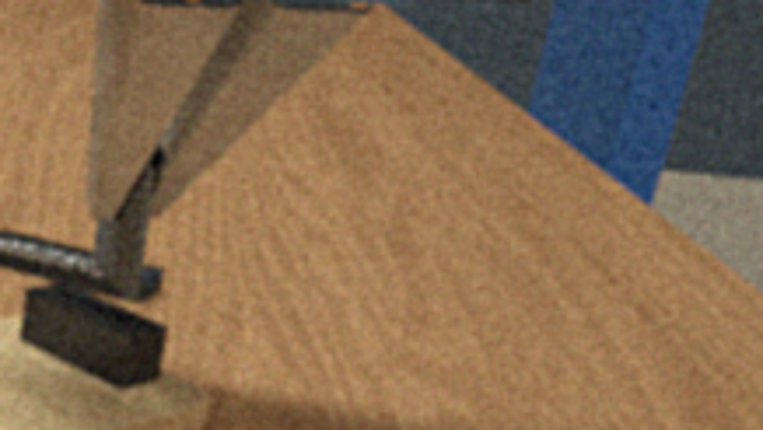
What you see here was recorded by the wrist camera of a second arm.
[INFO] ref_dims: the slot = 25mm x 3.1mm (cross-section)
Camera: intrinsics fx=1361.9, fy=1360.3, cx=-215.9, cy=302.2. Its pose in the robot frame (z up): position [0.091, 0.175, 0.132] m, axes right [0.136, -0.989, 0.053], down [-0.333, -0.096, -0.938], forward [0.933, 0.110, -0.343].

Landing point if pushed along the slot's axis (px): [110, 309]

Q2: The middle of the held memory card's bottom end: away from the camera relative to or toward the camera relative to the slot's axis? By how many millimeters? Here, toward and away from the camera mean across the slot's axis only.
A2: Hard to tell from this view: somewhere between 5.0 mm toward and 6.0 mm away. I'd look again from closer, or from another side.

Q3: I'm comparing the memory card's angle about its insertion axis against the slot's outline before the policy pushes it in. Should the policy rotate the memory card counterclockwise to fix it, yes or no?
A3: Yes.
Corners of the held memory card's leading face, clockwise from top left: [91, 267], [99, 267], [139, 299], [130, 300]

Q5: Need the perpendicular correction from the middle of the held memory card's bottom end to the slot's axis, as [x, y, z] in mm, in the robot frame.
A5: [0.8, 3.9, 0.0]
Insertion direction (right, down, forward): [-0.05, 0.94, 0.34]

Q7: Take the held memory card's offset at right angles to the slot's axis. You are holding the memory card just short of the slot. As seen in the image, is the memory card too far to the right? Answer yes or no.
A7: Yes

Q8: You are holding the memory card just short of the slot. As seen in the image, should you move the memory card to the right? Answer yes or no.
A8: No
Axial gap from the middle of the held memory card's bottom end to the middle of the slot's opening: 6.9 mm
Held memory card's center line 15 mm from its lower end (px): [121, 224]
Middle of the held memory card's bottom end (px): [114, 283]

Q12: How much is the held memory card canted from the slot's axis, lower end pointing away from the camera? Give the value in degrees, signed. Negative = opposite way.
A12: 1
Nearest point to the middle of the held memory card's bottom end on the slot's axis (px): [98, 280]

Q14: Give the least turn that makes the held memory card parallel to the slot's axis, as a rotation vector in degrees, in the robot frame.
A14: [1, 0, 0]
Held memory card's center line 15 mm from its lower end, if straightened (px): [123, 224]

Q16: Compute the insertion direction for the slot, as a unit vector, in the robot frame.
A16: [0.00, 0.00, -1.00]

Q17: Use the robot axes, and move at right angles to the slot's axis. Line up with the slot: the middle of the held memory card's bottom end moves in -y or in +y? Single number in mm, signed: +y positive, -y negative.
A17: 3.9
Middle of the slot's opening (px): [94, 307]
